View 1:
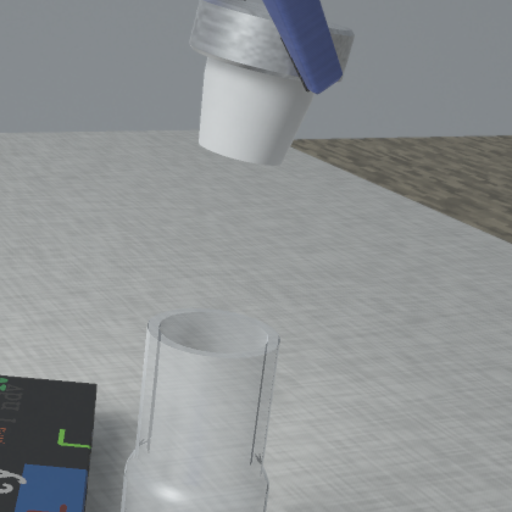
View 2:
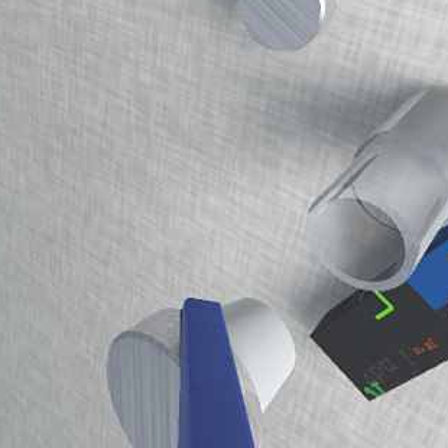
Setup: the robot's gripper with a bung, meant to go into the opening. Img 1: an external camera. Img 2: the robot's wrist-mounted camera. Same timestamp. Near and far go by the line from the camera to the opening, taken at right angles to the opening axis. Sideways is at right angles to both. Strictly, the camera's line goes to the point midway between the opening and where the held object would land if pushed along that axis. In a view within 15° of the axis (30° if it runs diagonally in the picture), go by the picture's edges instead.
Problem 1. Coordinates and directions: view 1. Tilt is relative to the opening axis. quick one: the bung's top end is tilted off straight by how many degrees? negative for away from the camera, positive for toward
-2°
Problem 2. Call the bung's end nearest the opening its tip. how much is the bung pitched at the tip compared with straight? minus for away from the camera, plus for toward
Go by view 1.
+2°
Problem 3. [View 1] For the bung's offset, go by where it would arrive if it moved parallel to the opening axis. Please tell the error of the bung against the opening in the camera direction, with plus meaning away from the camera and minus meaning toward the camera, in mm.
+9 mm
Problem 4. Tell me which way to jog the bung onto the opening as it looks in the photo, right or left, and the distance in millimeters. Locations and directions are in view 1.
Left, 1 millimeter
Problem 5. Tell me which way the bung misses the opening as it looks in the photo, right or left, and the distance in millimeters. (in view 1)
Right, 1 millimeter
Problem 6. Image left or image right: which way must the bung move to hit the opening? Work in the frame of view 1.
Image left
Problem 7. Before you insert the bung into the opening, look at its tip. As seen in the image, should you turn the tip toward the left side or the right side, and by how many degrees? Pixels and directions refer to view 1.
The right side, 8 degrees
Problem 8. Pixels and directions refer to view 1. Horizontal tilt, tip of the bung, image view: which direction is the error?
Left
